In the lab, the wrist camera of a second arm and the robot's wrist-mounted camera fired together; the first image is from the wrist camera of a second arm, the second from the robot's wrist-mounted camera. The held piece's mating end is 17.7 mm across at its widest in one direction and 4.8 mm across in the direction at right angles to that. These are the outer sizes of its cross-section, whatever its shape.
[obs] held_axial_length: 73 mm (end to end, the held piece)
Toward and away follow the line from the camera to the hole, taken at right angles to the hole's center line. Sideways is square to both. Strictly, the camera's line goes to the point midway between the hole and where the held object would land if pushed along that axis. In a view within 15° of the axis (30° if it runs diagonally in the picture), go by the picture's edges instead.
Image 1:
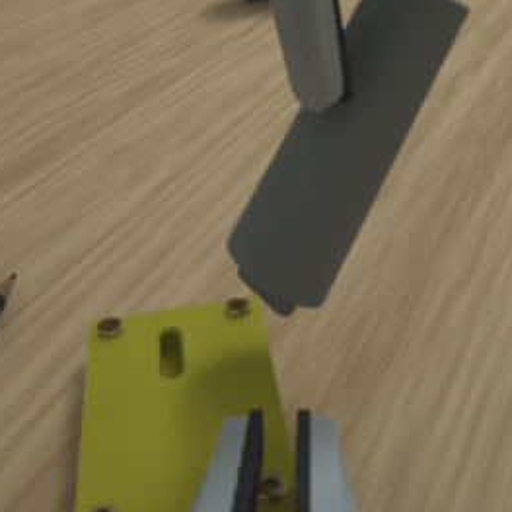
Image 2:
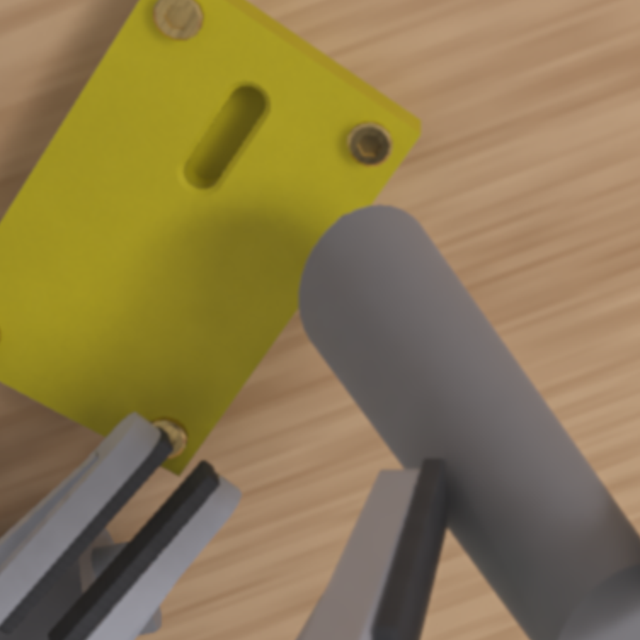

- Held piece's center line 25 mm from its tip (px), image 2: (423, 364)
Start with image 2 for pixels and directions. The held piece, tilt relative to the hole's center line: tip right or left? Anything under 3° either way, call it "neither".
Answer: Left
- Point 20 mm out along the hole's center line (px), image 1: (154, 282)
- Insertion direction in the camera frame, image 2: [-0.14, -0.37, 0.92]
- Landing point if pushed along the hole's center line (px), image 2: (354, 233)
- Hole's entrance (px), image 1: (170, 352)
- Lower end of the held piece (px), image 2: (349, 261)
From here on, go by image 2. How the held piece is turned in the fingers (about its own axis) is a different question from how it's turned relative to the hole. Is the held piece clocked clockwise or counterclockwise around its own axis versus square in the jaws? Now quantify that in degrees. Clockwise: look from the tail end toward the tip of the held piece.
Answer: 7° clockwise
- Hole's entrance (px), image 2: (223, 139)
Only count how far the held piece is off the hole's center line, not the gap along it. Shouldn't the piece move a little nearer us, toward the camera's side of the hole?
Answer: Yes
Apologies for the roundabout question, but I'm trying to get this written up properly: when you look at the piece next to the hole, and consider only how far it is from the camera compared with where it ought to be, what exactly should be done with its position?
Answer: Move it closer to the camera
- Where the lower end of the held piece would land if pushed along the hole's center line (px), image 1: (268, 339)
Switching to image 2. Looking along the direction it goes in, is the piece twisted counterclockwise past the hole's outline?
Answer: Yes.
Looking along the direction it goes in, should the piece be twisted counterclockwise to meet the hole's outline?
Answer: No.
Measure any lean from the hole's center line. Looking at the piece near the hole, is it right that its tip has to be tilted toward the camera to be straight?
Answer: No
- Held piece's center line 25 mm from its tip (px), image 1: (311, 201)
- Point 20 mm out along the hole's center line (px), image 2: (200, 173)
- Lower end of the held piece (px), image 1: (263, 293)
